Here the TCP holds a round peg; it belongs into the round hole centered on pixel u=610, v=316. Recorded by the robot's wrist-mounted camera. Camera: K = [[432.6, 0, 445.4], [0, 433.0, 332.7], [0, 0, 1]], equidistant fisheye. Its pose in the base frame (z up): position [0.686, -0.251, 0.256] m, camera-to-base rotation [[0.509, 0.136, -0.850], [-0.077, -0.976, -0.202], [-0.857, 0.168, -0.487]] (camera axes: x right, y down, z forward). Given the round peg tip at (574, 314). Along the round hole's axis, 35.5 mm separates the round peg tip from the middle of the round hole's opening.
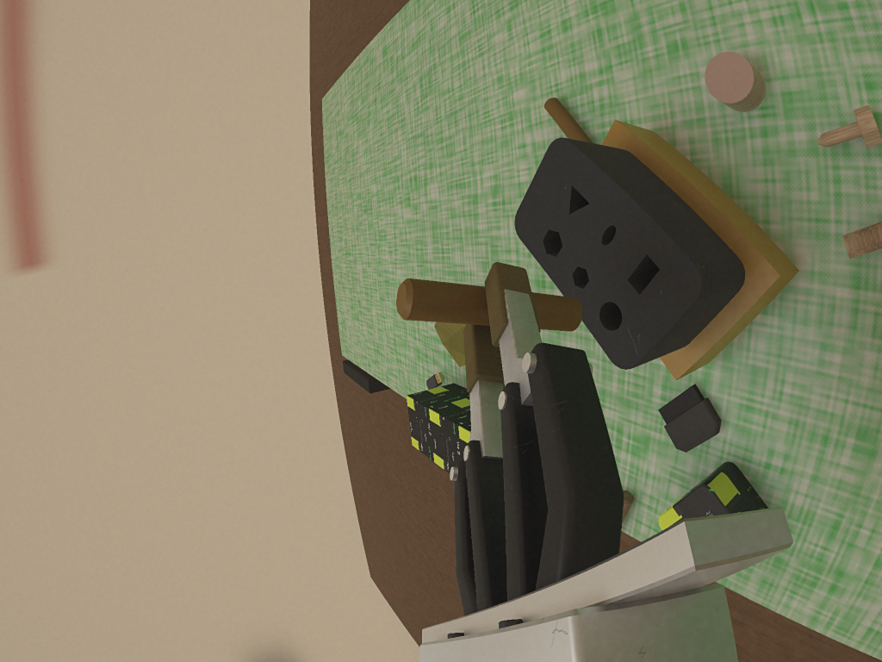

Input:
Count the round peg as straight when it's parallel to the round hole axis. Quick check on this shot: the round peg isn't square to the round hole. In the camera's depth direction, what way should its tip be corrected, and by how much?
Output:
Away from the camera, 4°
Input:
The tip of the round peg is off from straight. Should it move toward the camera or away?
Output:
away
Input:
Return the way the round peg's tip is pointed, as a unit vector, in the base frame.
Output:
[0.13, -0.20, -0.97]
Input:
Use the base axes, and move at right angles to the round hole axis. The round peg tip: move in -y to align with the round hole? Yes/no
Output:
yes
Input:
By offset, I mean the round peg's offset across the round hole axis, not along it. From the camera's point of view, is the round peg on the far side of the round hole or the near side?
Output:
The near side
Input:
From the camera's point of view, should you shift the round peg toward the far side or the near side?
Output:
The far side
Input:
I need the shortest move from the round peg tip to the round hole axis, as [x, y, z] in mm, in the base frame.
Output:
[-9.4, -6.8, 0.0]
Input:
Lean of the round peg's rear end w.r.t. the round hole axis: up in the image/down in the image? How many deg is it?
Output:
13 degrees up
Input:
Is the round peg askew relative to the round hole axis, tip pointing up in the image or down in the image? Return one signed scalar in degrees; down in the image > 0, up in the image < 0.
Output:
13
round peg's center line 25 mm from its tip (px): (521, 309)
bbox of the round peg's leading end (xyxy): [566, 302, 582, 327]
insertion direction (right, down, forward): [0.86, -0.17, 0.49]
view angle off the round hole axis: 39 degrees
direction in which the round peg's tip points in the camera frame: [0.91, 0.05, 0.40]
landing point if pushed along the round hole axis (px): (626, 303)
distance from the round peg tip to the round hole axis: 12 mm
